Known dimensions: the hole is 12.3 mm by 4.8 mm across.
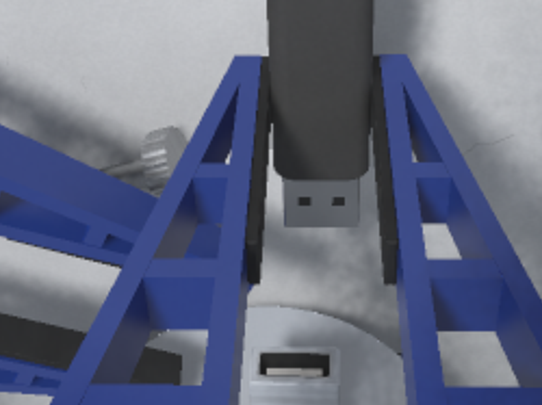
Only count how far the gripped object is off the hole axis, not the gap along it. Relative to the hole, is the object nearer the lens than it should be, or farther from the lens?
Farther

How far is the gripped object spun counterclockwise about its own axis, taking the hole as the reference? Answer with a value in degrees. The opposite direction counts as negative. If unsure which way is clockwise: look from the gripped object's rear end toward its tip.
+1

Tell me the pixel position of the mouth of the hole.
[294, 364]

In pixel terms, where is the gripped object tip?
[321, 218]

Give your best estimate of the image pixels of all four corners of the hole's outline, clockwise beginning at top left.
[260, 352], [329, 353], [329, 376], [258, 375]

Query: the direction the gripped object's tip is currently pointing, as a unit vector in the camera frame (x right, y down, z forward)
[0.02, 0.85, 0.53]

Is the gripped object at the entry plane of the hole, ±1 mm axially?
no

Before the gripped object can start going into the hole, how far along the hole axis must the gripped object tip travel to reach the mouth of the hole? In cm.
3.0 cm

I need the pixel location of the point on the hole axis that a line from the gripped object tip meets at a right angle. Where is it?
[290, 238]

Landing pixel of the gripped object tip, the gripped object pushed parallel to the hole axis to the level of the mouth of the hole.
[322, 343]
